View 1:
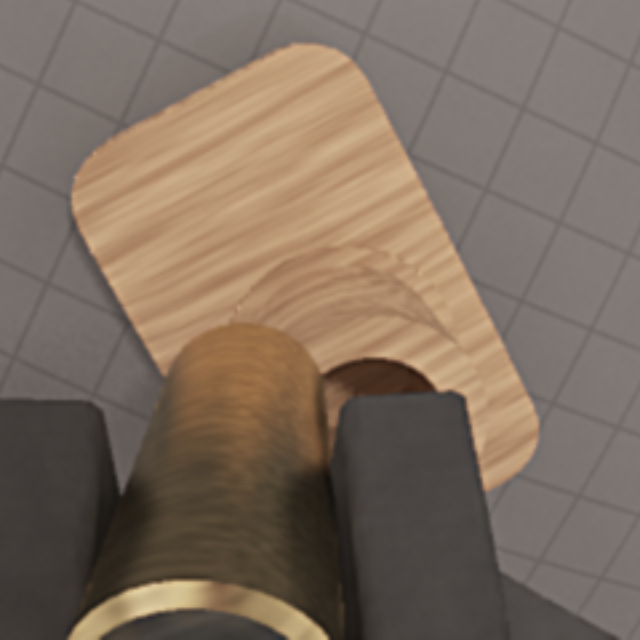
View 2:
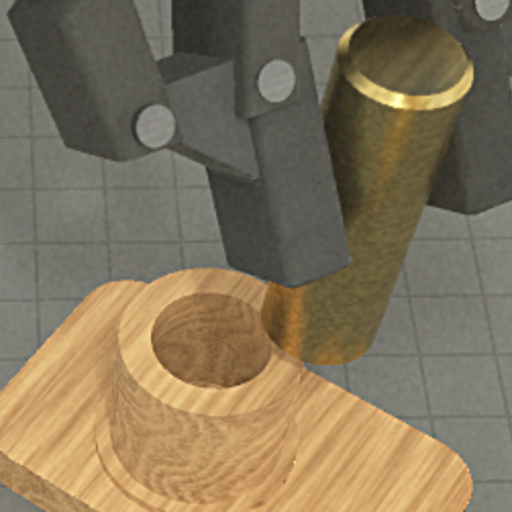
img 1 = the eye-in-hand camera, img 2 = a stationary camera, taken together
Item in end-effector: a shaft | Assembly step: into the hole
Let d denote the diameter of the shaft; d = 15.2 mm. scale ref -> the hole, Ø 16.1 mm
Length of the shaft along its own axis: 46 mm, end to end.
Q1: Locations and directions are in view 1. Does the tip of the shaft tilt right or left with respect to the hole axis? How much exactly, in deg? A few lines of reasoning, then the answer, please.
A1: Tip at (244,394)
30 mm back along its center line: (222,557)
If it were straight, that would be at (257,555)
The difference has a component of 35.0 px left
At about 15.18 px/mm, that's 35.0 / 15.18 = 2.3 mm
Its tail end leans asin(2.3 / 30) = 4° that way, so its tip points right
Final answer: 4° right
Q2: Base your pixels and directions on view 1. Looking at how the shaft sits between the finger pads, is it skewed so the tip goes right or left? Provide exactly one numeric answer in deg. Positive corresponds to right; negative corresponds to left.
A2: 4
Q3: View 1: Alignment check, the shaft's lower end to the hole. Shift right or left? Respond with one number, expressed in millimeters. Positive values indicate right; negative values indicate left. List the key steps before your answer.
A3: Tip at (244,394), hole at (368,431)
Gap along the axis ≈ 2.5 mm
Pushed straight in, it lands at (243,385)
Its miss has a component of 110.1 px left
Scale that way ≈ 10.24 px/mm
Offset = 110.1 / 10.24 = 10.8 mm
Final answer: 10.8
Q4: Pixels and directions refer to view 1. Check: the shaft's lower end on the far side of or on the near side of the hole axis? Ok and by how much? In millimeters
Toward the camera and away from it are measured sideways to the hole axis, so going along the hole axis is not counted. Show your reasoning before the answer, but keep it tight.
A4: View 1: tip at (244,394), hole at (368,431)
View 2: tip at (317,325), hole at (212,339)
Let g be the gap along the axis, d the offset away from view 1's camera, and s the offset to the right in view 1
s ≈ -10.7 mm
In view 1 it looks -7.4 mm out along the axis: 0.43 g + 0.9 d + 0.11 s = -7.4
In view 2 it looks 4.0 mm out along the axis: 0.62 g + 0.5 d - 0.61 s = 4.0
Solving: g = 2.4 mm, d = -8.1 mm
Final answer: 8.1 mm to the near side
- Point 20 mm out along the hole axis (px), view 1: (404,527)
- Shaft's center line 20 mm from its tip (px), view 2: (352,218)
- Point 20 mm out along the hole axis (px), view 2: (229,239)
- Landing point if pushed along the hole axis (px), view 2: (314,337)
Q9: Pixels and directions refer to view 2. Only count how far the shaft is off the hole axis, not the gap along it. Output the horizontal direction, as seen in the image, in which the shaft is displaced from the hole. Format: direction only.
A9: right
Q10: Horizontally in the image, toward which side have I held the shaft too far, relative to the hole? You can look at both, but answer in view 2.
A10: The right.
